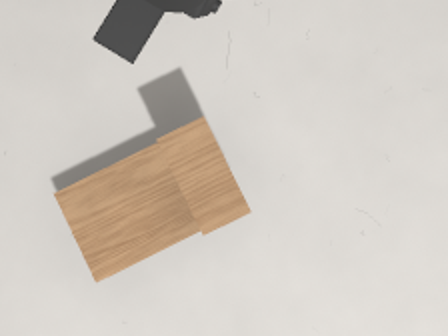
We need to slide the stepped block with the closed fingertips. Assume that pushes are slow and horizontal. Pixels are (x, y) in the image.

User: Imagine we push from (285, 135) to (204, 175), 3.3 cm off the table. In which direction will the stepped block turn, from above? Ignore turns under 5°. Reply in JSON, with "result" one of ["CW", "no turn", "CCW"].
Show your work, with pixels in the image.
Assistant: In the image, it goes mostly left.
The center of mass is at (173, 189).
The push's line passes through the center of mass.
Pushing left, through the center of mass, slides it with almost no turn.
Answer: {"result": "no turn"}
